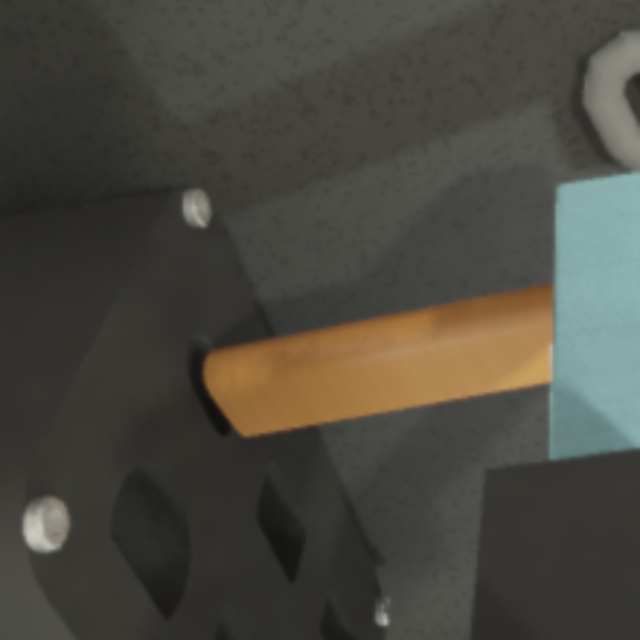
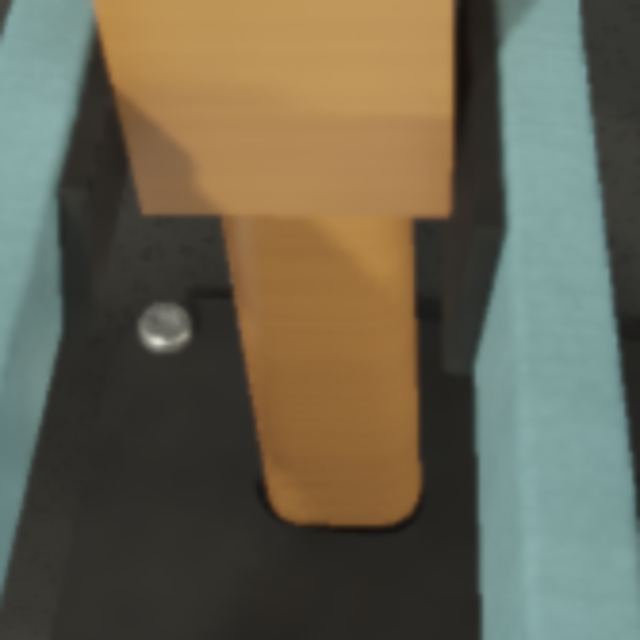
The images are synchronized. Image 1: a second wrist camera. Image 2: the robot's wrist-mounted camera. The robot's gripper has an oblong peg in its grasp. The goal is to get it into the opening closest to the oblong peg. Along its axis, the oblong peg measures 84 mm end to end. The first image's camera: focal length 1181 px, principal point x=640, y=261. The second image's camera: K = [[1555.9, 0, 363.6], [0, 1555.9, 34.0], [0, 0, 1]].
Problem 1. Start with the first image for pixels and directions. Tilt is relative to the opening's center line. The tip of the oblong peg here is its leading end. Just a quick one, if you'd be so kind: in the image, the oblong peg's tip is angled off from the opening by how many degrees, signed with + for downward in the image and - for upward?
+2°
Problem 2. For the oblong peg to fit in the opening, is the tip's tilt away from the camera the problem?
Yes
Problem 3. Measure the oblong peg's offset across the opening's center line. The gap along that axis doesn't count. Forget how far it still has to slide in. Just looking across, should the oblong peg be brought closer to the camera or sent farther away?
farther away
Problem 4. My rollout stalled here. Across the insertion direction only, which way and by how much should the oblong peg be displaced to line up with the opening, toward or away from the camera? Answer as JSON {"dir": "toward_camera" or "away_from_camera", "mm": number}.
{"dir": "away_from_camera", "mm": 1.8}
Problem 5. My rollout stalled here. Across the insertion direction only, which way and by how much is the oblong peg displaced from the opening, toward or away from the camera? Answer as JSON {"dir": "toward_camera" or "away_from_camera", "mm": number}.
{"dir": "toward_camera", "mm": 1.8}
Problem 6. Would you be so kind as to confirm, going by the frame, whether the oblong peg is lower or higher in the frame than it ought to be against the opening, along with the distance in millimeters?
Lower, 1.7 mm
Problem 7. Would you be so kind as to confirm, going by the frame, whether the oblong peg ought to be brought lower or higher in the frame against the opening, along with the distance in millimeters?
Higher, 1.7 mm
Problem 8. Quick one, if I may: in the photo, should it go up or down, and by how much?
Up, 1.7 mm
